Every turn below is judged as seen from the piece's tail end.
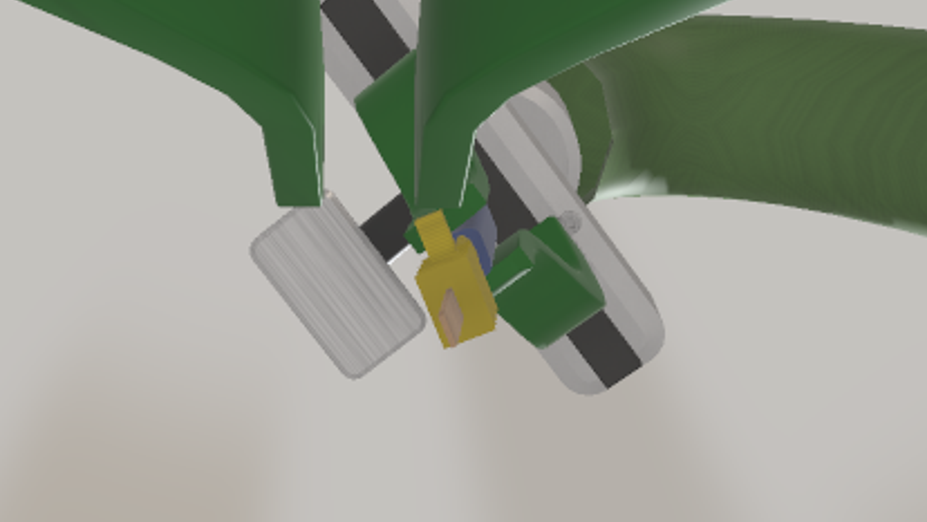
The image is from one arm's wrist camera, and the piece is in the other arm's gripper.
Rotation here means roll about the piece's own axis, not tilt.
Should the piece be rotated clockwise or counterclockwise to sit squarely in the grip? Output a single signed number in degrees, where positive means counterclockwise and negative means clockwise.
-15
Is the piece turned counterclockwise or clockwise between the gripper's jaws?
Counterclockwise
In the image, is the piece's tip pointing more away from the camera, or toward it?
Toward
